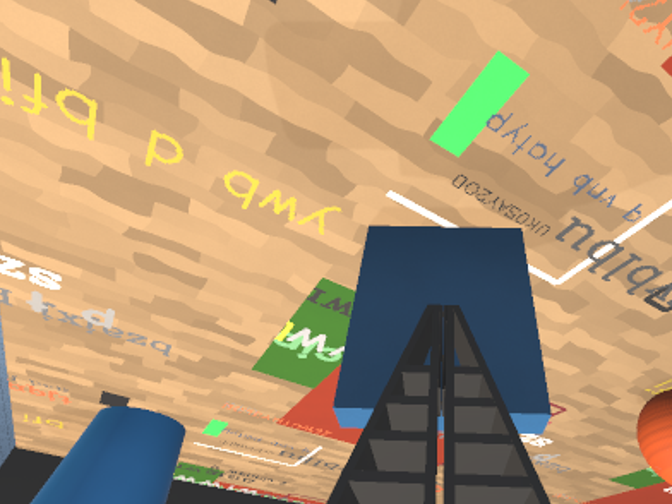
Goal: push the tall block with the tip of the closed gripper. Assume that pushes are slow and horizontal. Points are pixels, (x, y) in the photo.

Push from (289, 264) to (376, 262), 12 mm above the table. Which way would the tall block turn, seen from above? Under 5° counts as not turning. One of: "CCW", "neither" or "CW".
neither
